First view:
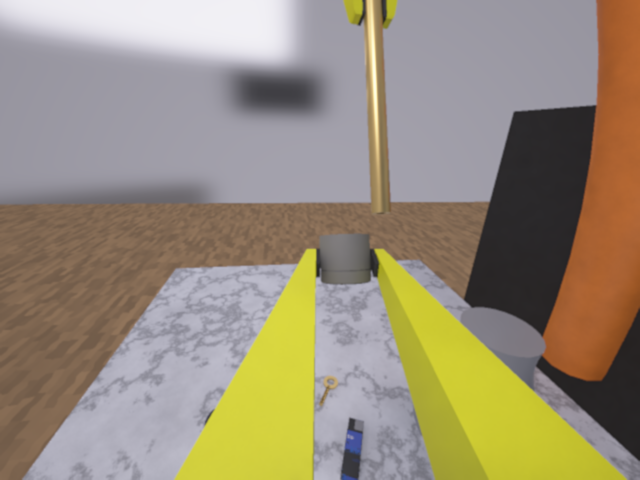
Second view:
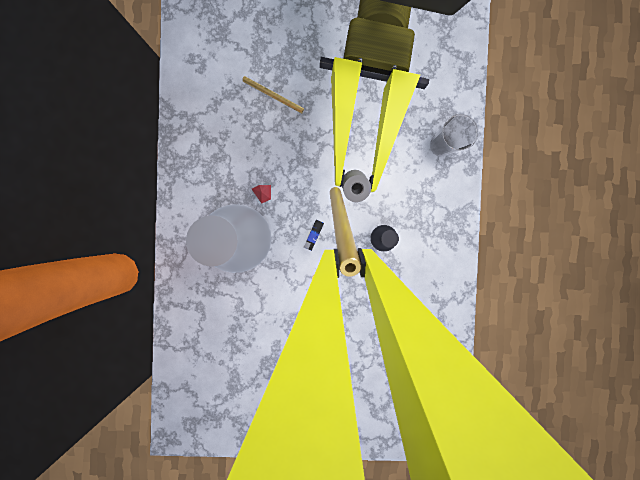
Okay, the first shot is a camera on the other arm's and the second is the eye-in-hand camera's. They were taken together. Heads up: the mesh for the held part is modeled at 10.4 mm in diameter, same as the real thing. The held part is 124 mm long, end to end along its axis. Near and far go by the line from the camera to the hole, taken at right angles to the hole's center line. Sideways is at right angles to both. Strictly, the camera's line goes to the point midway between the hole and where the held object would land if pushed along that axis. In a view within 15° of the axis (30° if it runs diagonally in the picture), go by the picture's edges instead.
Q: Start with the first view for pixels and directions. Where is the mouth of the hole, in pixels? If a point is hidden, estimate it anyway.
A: (344, 235)
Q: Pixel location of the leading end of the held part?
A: (381, 213)
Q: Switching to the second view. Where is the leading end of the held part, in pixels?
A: (335, 192)
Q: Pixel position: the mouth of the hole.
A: (357, 189)
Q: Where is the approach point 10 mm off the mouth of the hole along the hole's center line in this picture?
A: (358, 192)
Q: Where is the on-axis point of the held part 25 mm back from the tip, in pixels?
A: (337, 201)
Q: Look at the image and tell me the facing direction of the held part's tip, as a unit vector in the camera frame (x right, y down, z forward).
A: [0.00, -0.44, 0.90]
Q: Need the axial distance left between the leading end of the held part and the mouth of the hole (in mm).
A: 11.5 mm
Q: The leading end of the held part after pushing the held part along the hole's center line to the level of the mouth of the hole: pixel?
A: (334, 189)
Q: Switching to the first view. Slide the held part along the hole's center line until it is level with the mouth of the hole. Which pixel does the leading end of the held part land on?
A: (382, 234)
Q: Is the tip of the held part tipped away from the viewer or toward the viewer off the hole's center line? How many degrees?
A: 0 degrees
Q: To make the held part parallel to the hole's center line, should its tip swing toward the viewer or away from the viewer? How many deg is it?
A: 0 degrees
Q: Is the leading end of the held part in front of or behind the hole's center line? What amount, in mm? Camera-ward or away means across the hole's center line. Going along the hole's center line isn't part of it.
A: behind, 7.1 mm
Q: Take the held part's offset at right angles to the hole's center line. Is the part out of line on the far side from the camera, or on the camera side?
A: On the far side from the camera, 7.1 mm.
